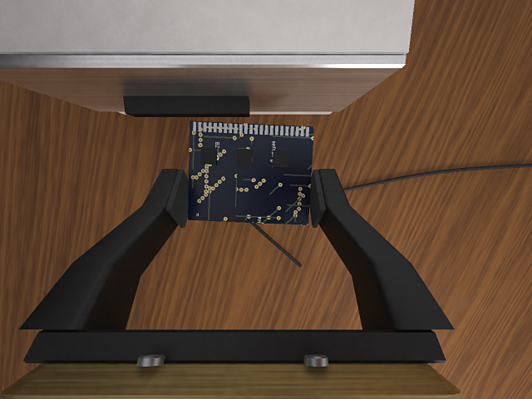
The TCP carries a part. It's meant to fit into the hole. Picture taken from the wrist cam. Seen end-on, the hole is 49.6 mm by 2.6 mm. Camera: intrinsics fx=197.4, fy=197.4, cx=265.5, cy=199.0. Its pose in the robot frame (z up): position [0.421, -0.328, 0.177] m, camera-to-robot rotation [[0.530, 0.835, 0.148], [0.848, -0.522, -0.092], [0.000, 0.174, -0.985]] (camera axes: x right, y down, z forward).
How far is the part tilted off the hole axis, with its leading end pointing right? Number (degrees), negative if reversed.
3.8
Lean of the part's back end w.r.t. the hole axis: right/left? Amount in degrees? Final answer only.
Left, 3.8°
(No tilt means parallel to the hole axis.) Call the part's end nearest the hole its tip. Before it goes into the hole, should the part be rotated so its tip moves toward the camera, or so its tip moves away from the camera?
It should be rotated so its tip moves toward the camera.
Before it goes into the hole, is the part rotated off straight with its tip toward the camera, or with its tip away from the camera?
It's rotated with its tip away from the camera.
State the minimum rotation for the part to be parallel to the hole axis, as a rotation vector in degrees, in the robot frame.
[3, 5, 3]
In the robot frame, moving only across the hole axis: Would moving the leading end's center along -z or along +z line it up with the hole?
-z
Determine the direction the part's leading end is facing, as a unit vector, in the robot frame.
[-0.82, 0.56, -0.10]
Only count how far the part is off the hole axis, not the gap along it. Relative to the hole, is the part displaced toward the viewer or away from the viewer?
Toward the viewer
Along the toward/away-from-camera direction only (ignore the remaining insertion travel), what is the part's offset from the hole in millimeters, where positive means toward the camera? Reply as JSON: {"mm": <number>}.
{"mm": 18.8}
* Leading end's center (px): [252, 124]
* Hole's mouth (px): [189, 115]
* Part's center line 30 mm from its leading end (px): [249, 200]
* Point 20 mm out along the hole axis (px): [192, 160]
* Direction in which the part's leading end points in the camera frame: [0.04, -1.00, -0.07]
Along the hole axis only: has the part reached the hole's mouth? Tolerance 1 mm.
No
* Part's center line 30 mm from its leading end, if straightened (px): [253, 199]
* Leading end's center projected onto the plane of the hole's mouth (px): [252, 107]
